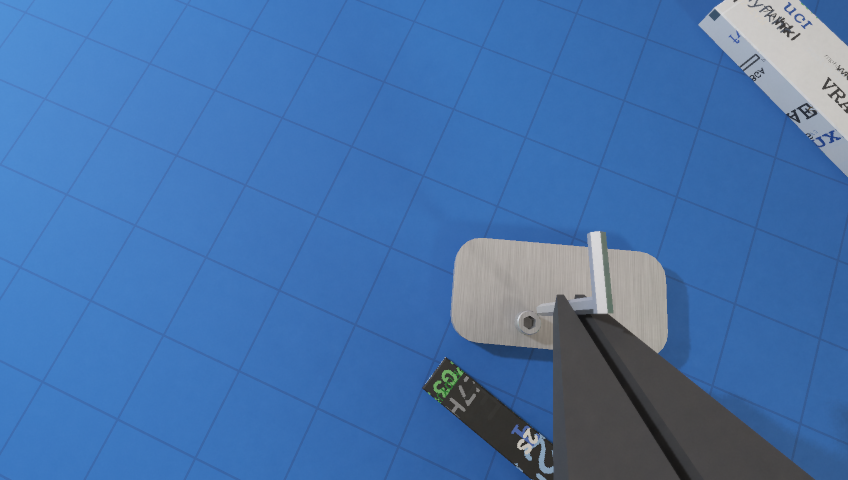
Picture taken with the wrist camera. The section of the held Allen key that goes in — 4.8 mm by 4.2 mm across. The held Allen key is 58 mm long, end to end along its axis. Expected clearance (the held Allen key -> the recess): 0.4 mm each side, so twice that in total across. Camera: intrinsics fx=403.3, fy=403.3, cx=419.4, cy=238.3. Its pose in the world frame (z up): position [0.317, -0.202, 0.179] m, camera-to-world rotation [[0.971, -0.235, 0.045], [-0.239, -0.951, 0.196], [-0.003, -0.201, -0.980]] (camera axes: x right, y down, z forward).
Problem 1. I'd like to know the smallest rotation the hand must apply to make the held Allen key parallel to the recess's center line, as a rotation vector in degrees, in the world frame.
[0, 0, 0]
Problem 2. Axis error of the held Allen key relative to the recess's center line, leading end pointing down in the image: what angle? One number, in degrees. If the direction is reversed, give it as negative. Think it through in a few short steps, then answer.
Leading end at (541,310)
50 mm back along its center line: (594,304)
If it were straight, that would be at (594,304)
The difference has a component of 0.0 px down in the image
At about 3.68 px/mm, that's 0.0 / 3.68 = 0.0 mm
Its rear end leans asin(0.0 / 50) = 0° that way
Answer: 0
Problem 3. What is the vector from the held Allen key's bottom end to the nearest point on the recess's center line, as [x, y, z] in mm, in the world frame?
[-5.7, -3.6, 0.0]
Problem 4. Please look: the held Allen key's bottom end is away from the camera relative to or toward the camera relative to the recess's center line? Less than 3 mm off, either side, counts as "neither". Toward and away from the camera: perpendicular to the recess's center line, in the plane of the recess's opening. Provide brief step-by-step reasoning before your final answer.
Leading end at (541,310), recess at (529,322)
Gap along the axis ≈ 1.5 mm
Pushed straight in, it lands at (540,310)
Its miss has a component of 12.2 px away from the camera
Scale that way ≈ 2.49 px/mm
Offset = 12.2 / 2.49 = 4.9 mm
Answer: away
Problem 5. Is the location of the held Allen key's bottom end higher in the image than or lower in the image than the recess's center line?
higher
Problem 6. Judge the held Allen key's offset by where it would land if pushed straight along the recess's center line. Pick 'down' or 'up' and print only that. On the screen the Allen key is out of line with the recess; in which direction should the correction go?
down
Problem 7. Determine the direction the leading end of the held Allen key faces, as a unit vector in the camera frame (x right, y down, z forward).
[0.00, 0.20, 0.98]
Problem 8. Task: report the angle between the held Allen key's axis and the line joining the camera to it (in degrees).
16°
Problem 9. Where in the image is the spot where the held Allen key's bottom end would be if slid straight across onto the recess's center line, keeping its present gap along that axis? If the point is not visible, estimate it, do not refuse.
(530,322)
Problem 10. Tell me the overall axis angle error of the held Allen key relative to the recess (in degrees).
0°
